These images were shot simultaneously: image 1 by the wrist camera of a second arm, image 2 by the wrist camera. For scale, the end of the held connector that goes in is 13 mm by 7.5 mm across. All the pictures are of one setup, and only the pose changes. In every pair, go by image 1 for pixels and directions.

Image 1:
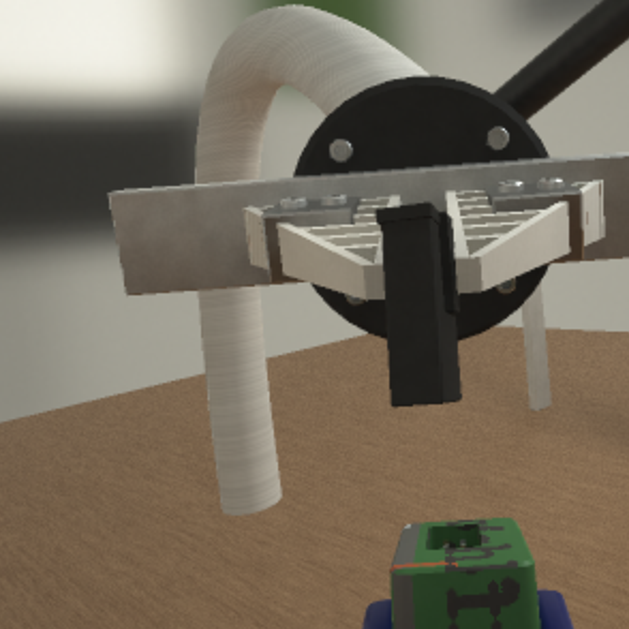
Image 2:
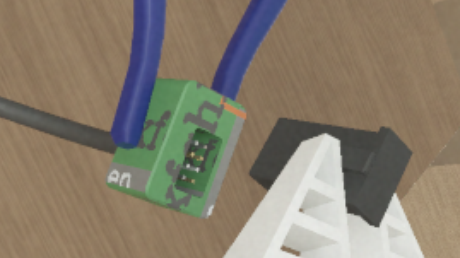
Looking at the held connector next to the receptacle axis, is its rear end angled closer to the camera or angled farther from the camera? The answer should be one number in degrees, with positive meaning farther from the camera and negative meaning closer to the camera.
1
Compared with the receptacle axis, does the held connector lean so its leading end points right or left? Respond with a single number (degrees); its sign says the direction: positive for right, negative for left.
1
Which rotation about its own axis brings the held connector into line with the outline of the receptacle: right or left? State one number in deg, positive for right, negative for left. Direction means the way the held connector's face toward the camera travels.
12
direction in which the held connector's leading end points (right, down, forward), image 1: [0.07, 0.97, -0.23]

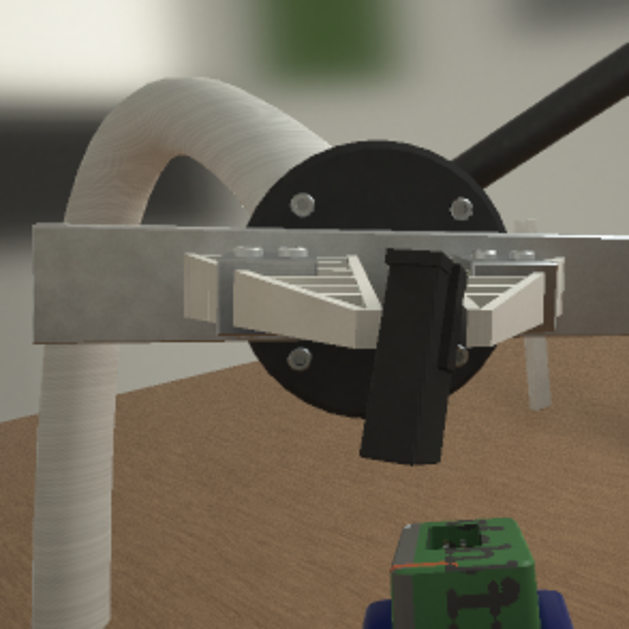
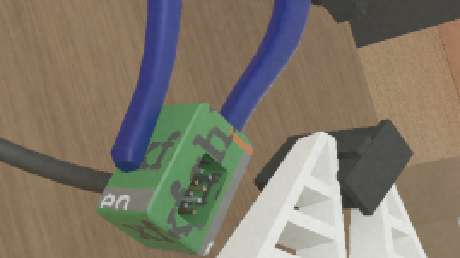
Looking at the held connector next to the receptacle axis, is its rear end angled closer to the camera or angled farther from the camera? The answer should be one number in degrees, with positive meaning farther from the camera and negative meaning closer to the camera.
3
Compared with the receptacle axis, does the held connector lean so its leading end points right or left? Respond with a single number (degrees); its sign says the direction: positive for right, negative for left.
-11
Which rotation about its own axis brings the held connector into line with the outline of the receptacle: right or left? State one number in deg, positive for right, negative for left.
15
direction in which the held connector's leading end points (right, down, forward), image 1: [-0.13, 0.95, -0.27]

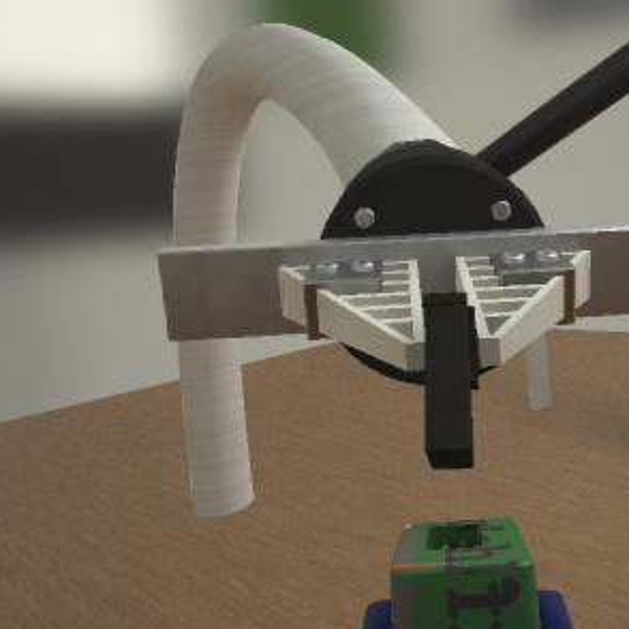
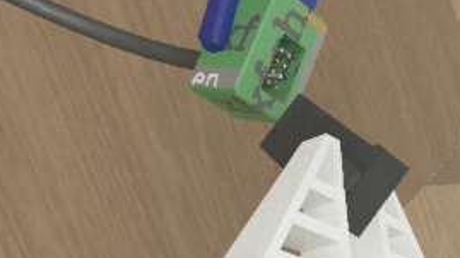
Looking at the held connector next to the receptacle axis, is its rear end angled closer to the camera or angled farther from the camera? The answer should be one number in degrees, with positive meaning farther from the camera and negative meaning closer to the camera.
21
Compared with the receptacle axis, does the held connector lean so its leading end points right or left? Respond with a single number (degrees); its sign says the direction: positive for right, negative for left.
-2
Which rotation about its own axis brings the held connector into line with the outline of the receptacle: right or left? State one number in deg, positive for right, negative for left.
2
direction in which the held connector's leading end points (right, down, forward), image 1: [0.01, 0.84, -0.54]

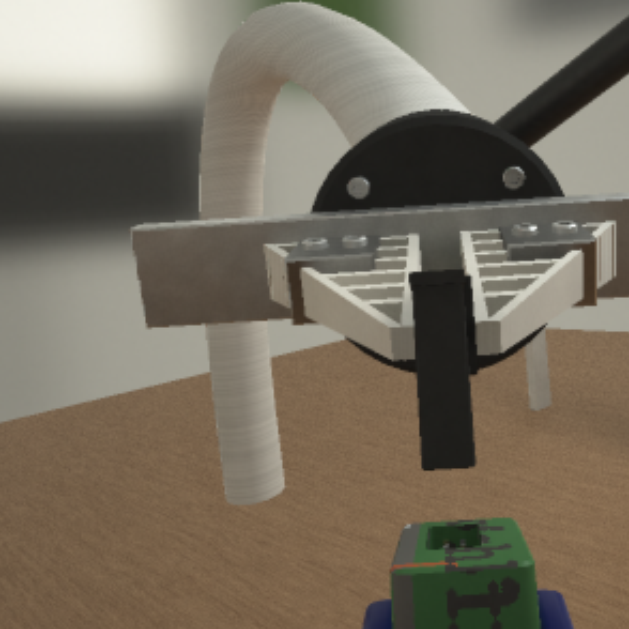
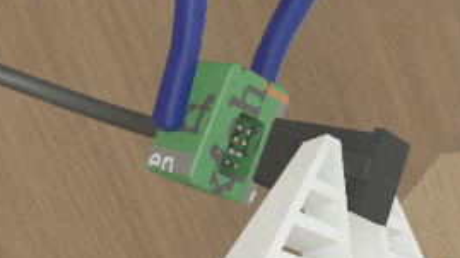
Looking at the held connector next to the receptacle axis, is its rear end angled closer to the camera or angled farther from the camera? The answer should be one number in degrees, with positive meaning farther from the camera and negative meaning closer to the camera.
0
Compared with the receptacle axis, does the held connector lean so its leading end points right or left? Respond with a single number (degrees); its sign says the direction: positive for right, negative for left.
0
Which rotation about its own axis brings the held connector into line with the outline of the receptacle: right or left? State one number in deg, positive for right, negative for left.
0
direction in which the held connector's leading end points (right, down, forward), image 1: [0.06, 0.98, -0.21]

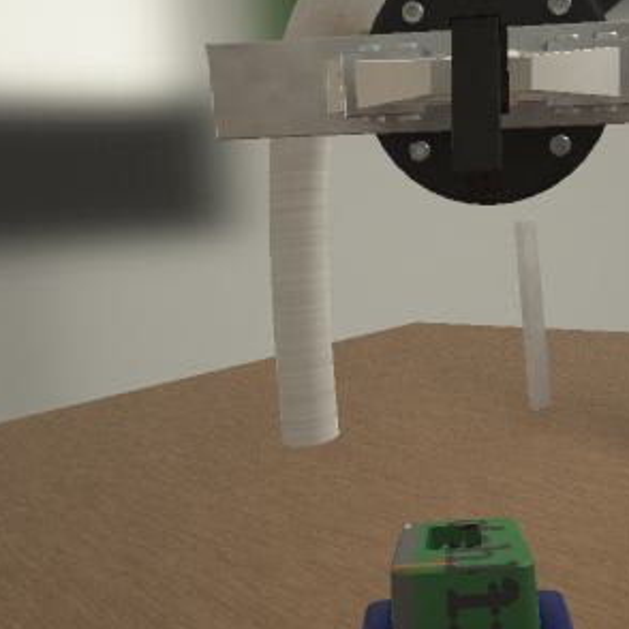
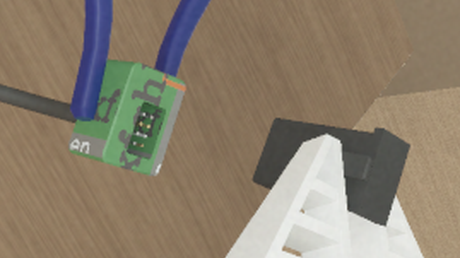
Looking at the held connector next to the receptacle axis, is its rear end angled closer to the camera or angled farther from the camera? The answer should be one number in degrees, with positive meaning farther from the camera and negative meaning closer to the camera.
0
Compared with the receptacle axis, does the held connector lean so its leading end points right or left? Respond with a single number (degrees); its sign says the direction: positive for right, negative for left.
-3
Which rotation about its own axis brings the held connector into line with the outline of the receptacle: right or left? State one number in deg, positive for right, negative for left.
5
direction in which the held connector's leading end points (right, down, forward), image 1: [0.00, 0.98, -0.21]

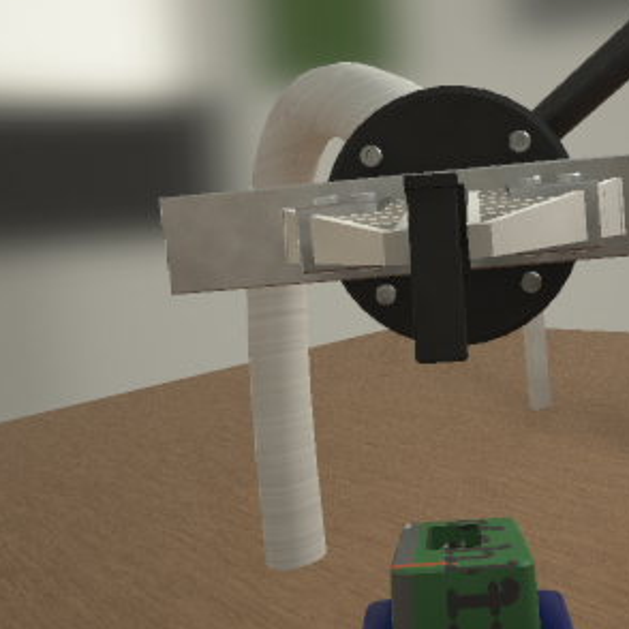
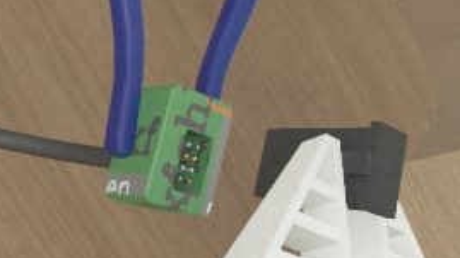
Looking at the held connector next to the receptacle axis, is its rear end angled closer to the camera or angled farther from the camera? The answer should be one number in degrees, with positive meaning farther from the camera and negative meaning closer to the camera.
0
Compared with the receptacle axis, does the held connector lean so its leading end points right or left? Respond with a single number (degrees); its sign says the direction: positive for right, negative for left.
0
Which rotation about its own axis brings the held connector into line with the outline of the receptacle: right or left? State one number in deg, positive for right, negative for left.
0
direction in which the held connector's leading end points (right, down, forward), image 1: [0.06, 0.98, -0.21]
